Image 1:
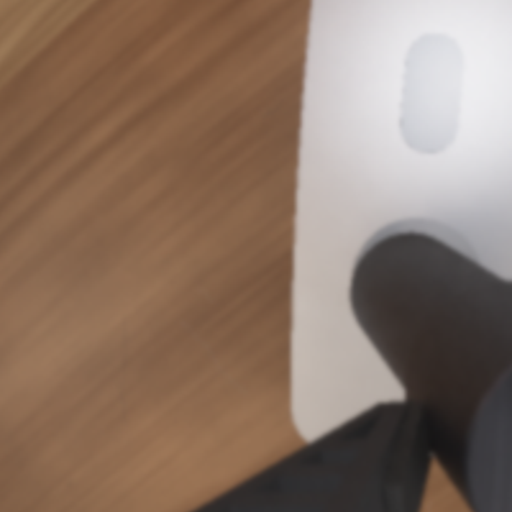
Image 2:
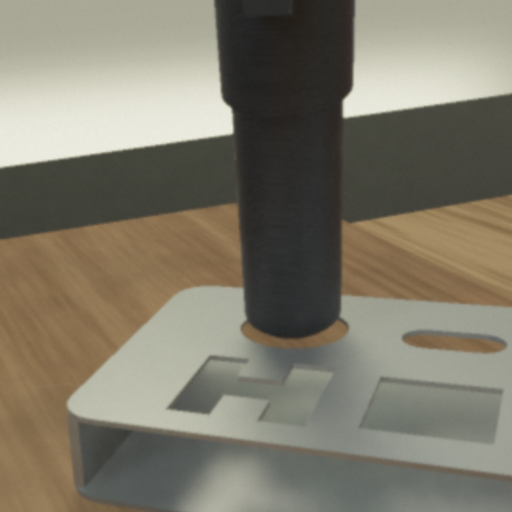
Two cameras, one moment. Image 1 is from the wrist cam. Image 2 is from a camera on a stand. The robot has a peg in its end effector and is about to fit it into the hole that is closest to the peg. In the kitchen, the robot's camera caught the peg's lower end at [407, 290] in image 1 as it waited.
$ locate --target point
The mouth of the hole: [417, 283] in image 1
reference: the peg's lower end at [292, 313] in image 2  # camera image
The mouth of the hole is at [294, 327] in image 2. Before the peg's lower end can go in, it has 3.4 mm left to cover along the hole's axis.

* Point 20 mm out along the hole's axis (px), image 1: [413, 305]
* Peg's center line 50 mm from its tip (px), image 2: [288, 161]
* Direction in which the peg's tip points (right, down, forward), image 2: [0.14, 0.77, 0.63]
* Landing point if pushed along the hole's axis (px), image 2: [292, 324]
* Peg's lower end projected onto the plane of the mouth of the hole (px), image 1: [408, 287]
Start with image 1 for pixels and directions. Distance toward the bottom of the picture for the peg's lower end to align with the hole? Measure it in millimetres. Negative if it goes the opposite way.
-1
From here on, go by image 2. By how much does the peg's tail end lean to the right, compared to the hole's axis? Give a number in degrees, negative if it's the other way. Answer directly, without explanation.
-1
